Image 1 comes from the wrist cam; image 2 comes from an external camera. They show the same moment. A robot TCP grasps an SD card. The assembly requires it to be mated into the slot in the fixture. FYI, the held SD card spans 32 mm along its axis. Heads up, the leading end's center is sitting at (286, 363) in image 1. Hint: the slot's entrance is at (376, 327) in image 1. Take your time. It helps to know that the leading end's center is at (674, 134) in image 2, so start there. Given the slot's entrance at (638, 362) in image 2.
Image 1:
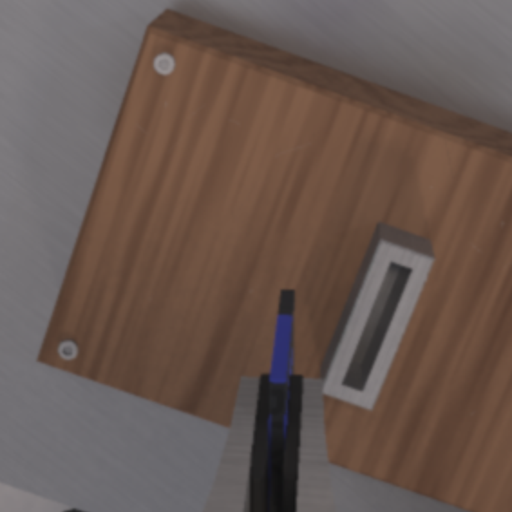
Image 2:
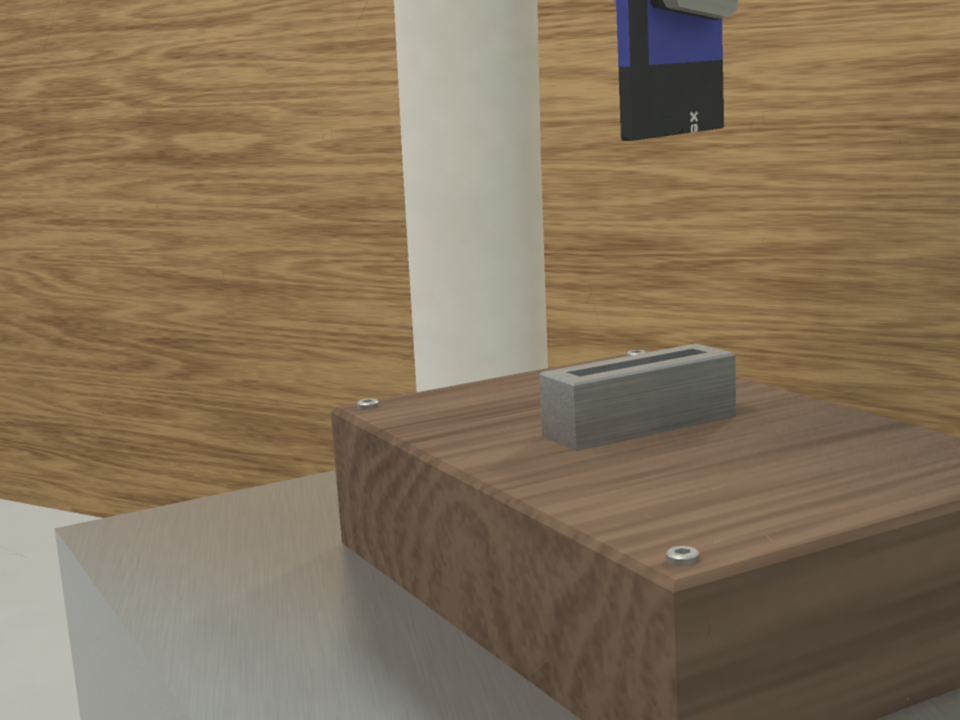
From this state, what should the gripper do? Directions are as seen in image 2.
Roll the SD card 19° clockwise, as seen from its rear end. Move the SD card 6.8 mm to the left and 16.8 mm away from the viewer. Then guide it straight in.
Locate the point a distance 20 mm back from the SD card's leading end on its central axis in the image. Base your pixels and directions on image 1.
(281, 424)
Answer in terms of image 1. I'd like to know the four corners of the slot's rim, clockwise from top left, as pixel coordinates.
(390, 261), (412, 269), (362, 392), (341, 384)
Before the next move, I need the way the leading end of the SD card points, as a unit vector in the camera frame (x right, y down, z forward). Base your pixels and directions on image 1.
[0.04, -0.23, 0.97]
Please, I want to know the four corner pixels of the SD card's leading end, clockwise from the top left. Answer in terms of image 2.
(620, 141), (712, 128), (724, 128), (632, 141)
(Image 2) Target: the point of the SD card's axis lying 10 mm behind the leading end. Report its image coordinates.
(672, 66)
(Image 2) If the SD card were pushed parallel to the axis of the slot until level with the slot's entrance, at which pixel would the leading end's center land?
(681, 385)
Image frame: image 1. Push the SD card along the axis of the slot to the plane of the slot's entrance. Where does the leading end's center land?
(295, 276)
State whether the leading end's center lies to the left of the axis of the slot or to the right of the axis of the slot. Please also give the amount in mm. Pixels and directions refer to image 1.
15.1 mm left
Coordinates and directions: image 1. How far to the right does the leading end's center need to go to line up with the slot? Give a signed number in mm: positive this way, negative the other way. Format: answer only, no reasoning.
+15.1
